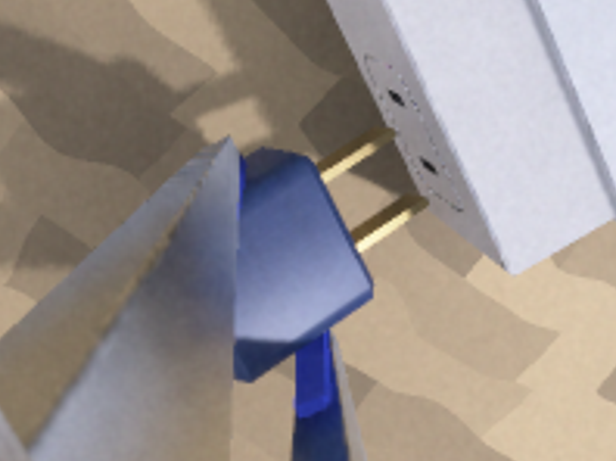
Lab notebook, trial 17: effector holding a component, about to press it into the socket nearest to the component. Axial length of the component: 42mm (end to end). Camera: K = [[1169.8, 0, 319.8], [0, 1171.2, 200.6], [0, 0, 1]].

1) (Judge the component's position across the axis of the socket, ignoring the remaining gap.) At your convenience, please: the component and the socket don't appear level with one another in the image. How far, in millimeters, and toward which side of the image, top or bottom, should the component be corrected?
Toward the top, 3.8 mm

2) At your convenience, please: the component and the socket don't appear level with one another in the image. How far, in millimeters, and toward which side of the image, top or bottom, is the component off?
Toward the bottom, 3.8 mm

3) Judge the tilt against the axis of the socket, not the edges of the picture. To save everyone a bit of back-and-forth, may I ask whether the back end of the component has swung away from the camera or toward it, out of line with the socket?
Toward

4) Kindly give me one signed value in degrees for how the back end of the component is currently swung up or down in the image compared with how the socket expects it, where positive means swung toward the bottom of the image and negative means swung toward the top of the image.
+3°

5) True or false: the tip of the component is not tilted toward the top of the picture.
False

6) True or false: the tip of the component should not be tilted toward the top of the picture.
True
